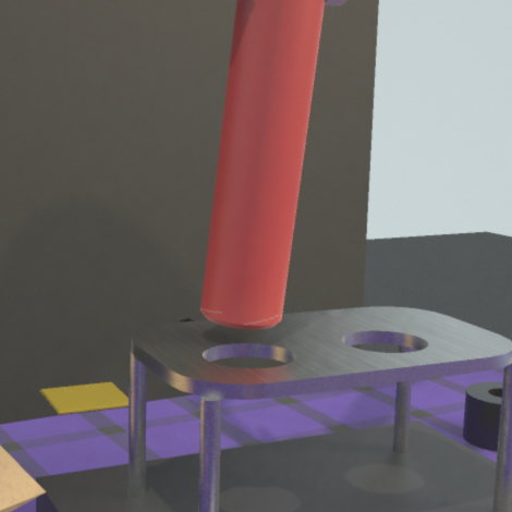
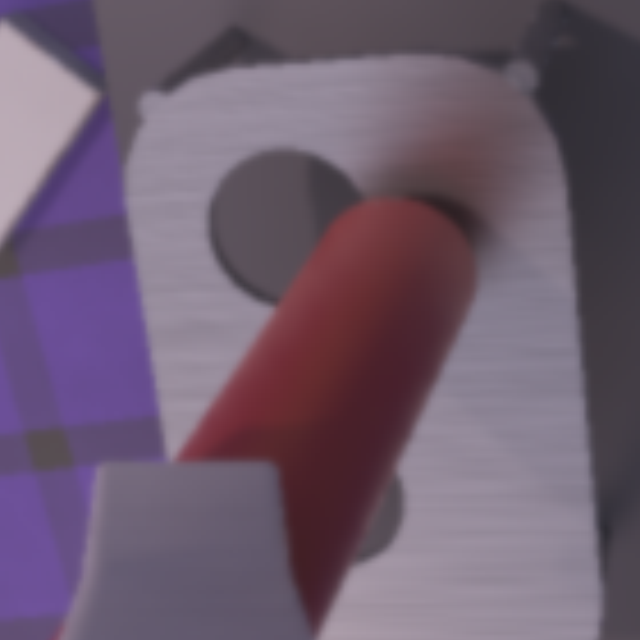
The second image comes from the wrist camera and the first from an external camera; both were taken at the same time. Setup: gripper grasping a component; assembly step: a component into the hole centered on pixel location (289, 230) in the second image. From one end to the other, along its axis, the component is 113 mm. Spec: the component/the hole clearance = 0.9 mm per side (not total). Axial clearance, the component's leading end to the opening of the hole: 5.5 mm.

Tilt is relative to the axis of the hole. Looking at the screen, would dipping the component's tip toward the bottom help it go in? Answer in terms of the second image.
Yes
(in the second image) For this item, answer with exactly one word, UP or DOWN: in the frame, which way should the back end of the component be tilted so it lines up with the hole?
UP
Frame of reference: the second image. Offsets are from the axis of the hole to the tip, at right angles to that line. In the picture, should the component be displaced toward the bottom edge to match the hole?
No
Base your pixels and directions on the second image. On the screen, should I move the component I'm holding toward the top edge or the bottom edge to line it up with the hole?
top
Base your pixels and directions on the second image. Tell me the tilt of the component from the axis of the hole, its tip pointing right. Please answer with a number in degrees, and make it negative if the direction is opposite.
+3
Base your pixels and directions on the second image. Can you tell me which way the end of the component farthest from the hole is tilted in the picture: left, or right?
Left
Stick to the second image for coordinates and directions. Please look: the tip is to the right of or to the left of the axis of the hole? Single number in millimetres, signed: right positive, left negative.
+17.2
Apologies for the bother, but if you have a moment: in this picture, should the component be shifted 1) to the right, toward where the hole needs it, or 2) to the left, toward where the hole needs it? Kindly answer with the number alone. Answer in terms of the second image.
2
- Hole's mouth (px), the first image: [249, 355]
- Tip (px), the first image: [240, 319]
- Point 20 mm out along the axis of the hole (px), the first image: [251, 280]
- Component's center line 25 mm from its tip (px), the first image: [251, 231]
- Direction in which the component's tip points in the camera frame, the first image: [-0.14, 0.97, 0.21]
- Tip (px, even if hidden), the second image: [399, 268]
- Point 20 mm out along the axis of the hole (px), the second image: [255, 275]
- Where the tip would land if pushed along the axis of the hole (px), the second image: [406, 256]
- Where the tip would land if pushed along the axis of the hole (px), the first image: [239, 338]
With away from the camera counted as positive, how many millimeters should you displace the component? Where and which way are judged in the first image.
-17.1 mm
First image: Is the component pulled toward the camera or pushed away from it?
pushed
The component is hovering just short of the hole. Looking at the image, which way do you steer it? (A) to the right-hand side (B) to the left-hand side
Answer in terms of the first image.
A
